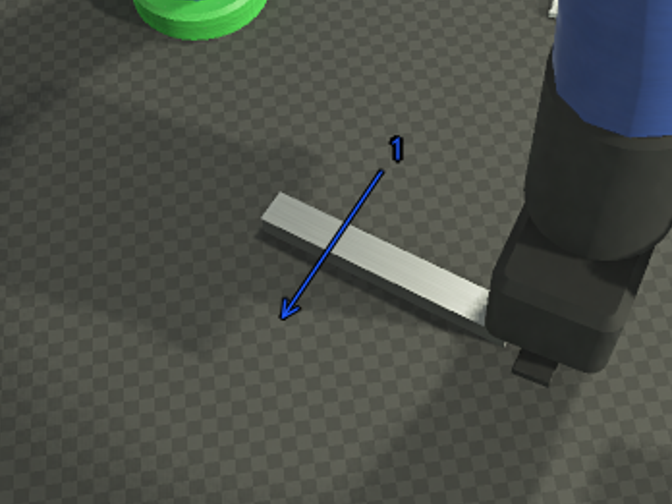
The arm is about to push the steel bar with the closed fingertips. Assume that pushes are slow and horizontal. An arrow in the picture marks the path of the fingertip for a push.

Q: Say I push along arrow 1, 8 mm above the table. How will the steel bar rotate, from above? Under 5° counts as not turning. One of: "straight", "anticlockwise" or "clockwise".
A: anticlockwise
